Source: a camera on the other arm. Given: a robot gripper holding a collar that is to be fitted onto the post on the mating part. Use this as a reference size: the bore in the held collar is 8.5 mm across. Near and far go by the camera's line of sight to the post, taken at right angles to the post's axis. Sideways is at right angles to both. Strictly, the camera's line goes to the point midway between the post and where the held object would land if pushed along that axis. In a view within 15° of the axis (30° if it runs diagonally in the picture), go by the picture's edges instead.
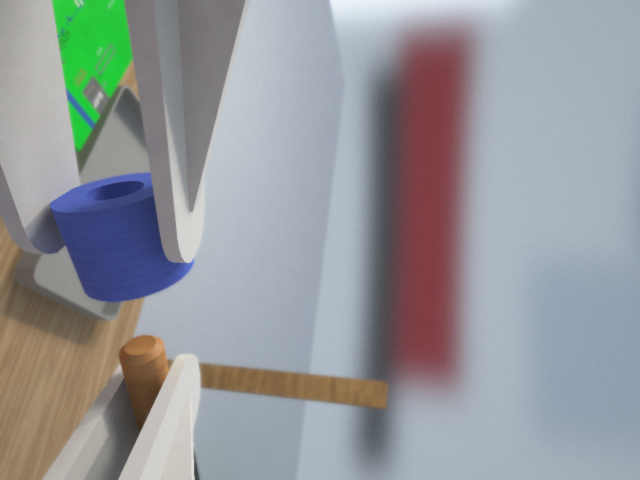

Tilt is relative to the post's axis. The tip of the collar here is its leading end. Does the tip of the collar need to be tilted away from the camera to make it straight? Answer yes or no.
yes
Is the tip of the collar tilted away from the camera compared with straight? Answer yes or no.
no
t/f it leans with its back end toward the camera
false
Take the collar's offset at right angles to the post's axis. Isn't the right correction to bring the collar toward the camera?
Yes
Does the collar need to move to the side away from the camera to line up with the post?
No
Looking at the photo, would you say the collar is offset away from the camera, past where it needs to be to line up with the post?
Yes
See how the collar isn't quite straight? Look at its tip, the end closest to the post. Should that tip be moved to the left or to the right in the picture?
Left
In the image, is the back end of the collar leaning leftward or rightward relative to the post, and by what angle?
Leftward, 5°
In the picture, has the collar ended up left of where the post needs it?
No
